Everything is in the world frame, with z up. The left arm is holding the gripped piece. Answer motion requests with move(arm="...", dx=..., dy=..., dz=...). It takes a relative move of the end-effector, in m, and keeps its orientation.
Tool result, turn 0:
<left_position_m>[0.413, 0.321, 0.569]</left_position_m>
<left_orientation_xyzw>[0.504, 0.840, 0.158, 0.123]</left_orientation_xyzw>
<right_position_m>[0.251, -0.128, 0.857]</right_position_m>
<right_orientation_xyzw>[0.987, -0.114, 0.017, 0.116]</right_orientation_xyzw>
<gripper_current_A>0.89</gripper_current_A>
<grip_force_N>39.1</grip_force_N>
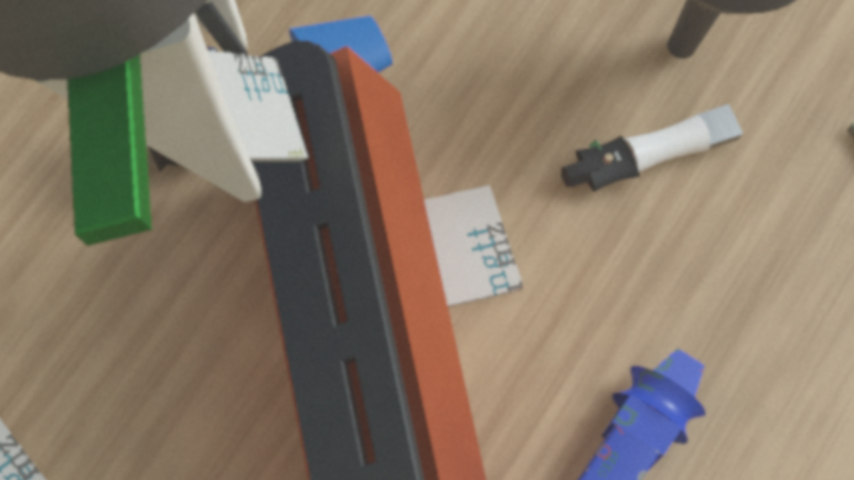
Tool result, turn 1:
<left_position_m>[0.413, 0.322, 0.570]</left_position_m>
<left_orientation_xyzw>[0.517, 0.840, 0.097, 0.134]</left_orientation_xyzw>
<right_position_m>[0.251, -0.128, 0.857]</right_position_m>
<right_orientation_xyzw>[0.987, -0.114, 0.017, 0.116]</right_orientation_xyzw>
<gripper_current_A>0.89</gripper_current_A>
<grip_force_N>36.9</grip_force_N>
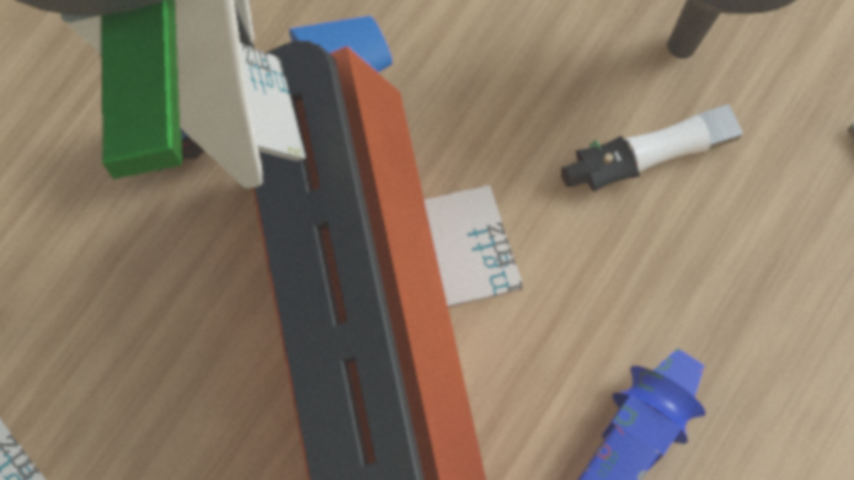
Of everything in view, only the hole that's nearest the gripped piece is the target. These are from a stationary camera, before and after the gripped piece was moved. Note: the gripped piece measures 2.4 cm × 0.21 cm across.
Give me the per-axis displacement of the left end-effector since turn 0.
[0.000, 0.001, 0.001]
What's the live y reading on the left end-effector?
0.322
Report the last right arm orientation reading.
[0.987, -0.114, 0.017, 0.116]
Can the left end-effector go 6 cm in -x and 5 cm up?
move(arm="left", dx=-0.060, dy=0.000, dz=0.050)
